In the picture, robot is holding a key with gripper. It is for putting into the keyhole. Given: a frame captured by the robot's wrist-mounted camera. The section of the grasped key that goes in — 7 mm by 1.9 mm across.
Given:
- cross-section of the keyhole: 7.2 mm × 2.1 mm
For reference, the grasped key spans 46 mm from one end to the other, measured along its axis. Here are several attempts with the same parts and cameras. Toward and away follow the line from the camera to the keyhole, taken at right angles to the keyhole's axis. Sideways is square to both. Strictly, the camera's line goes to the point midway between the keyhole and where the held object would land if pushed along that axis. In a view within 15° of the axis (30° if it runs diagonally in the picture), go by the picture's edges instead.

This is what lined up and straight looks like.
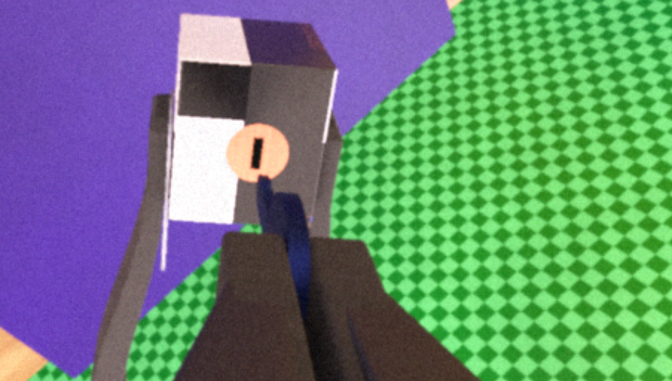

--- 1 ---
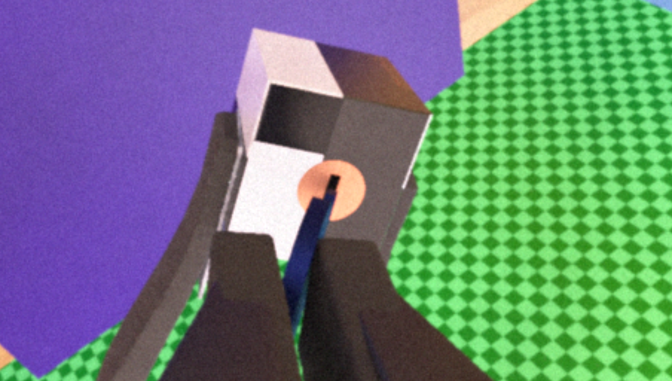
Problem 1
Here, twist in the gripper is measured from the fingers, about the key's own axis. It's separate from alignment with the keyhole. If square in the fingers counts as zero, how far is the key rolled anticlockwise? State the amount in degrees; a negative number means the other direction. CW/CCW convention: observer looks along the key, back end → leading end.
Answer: -5
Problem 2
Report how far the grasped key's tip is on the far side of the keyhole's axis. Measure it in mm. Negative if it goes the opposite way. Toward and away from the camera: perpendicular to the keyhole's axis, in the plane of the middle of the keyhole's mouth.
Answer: 0.0
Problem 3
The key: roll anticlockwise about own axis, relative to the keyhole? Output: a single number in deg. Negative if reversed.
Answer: 3
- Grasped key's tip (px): (332, 195)

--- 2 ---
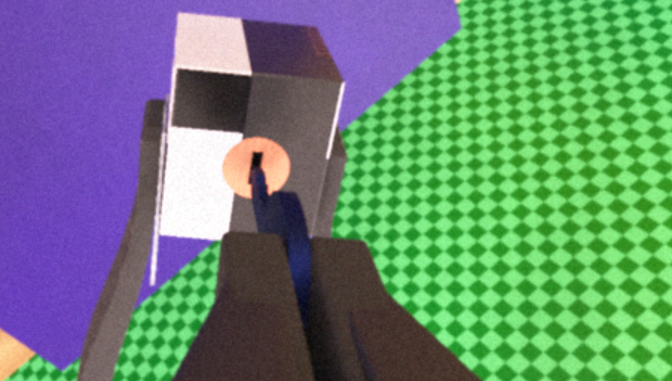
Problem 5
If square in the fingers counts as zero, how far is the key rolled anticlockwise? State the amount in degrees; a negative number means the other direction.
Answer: 0
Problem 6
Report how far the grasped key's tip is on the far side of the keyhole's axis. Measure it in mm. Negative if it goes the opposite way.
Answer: 0.0
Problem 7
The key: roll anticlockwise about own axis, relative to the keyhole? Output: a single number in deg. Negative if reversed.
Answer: 1
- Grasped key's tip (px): (256, 172)

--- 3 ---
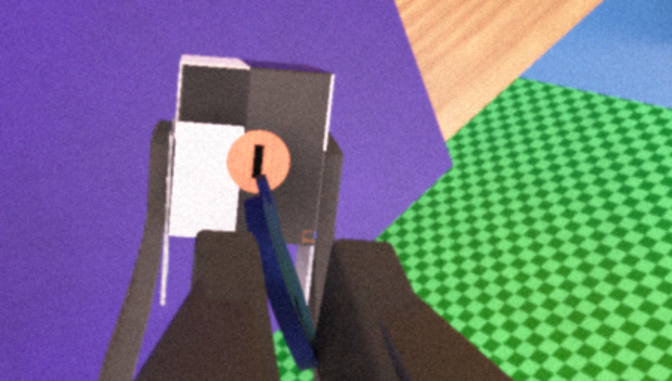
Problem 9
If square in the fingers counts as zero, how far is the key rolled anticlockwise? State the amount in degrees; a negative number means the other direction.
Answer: 26
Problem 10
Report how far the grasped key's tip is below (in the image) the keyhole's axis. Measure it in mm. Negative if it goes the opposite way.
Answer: 1.4
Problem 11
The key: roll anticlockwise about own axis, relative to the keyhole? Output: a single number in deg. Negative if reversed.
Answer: 26
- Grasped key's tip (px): (262, 179)

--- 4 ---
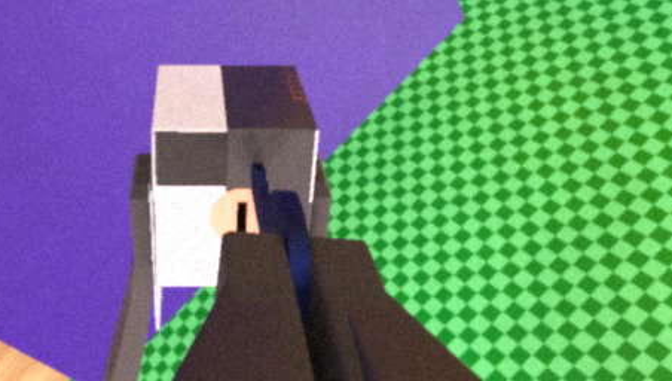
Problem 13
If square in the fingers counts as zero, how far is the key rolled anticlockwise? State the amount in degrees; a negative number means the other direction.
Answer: 0
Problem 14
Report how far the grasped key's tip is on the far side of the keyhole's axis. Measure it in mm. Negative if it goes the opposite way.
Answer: -11.1
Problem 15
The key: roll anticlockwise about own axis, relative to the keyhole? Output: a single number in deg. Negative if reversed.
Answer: -4
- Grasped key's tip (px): (256, 167)

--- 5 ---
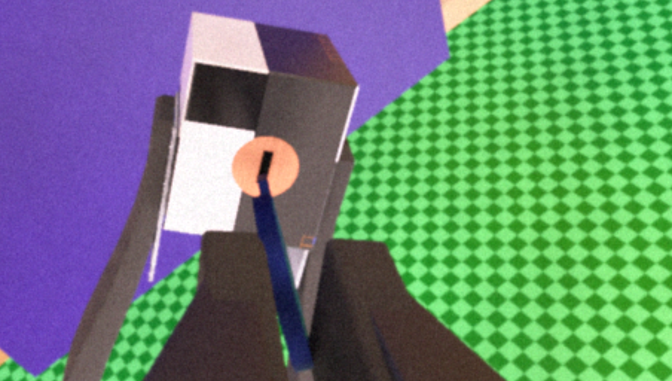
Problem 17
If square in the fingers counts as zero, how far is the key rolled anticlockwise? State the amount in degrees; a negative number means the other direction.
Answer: 20
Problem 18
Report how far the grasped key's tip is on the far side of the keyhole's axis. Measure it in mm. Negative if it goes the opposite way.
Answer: 1.2
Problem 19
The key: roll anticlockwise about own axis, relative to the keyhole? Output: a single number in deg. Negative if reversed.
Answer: 26
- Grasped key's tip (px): (262, 179)

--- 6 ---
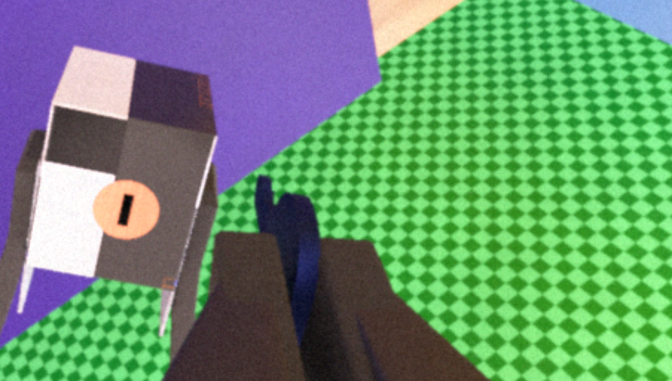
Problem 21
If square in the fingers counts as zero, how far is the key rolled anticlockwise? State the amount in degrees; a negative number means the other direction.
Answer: -8
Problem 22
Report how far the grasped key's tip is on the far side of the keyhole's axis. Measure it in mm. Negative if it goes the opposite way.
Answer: -5.2
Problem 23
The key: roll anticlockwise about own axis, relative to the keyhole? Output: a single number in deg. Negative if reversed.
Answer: 1
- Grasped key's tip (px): (261, 179)

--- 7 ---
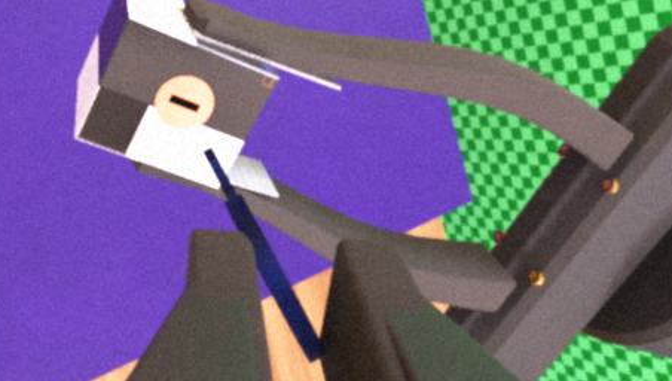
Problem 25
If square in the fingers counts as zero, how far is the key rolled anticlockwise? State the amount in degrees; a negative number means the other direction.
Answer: 28
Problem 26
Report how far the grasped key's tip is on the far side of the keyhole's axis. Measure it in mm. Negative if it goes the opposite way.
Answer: -2.9
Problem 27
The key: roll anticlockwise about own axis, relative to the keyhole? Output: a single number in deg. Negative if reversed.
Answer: -40
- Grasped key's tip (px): (209, 152)
